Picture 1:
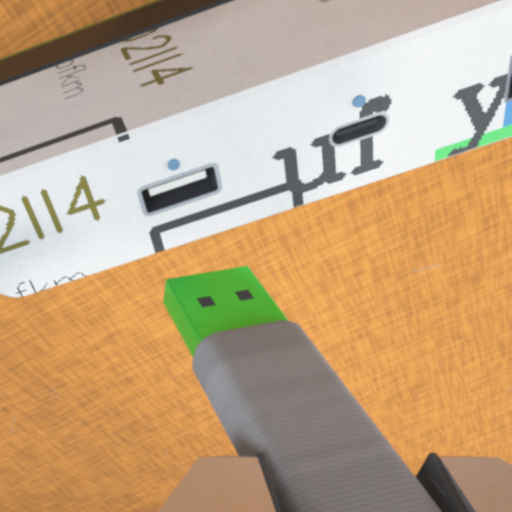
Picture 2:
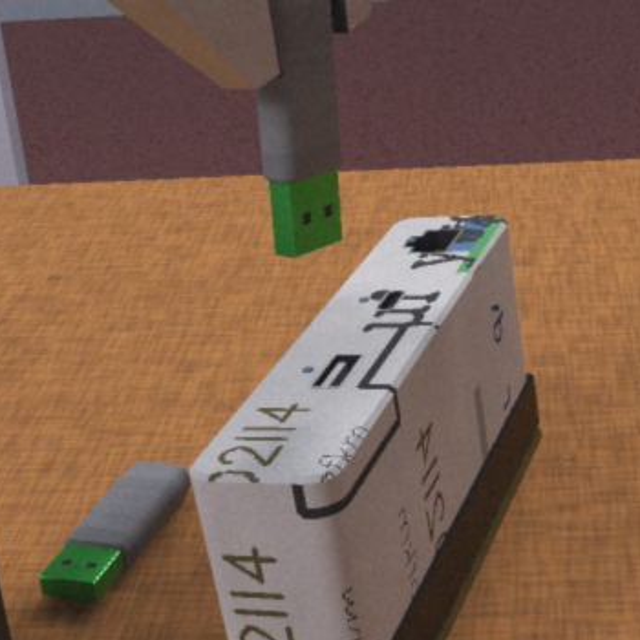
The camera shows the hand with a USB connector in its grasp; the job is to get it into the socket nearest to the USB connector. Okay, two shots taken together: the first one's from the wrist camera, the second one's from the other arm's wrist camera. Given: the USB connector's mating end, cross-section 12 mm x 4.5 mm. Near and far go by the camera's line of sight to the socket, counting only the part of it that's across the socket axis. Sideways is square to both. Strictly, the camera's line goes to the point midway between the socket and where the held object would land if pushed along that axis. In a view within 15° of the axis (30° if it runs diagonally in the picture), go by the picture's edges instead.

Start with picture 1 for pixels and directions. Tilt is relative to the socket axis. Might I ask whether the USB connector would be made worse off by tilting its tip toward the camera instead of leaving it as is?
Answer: Yes
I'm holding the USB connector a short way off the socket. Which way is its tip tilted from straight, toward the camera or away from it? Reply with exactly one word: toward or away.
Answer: toward
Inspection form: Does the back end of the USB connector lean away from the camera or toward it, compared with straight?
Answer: The back end leans 4° away from the camera.
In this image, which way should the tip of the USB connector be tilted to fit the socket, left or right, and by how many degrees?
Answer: Right, 6 degrees
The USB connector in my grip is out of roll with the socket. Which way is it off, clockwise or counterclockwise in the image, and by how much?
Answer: Clockwise, by 18°.
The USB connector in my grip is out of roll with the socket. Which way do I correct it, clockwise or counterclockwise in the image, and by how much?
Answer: Counterclockwise, by 18°.
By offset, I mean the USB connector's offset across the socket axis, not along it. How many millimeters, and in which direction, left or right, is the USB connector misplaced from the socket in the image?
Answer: 2.5 mm, left
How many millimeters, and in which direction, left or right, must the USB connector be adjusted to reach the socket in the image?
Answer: 2.5 mm, right
